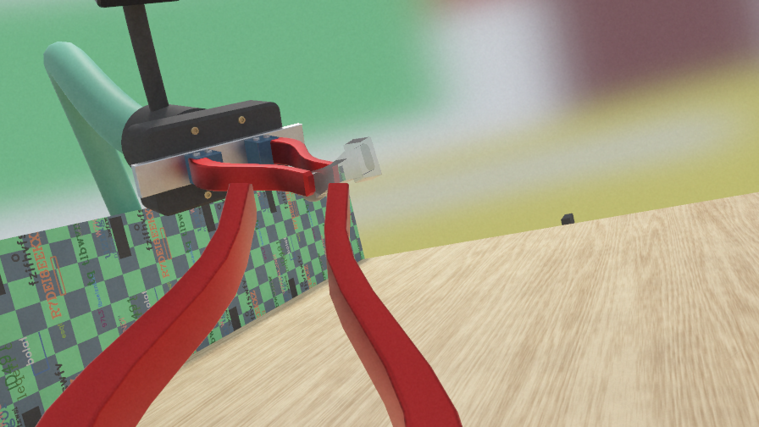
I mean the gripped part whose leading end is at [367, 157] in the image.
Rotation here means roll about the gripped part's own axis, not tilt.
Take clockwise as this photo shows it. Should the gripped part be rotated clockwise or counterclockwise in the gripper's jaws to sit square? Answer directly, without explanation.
Counterclockwise

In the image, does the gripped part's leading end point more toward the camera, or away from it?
Toward
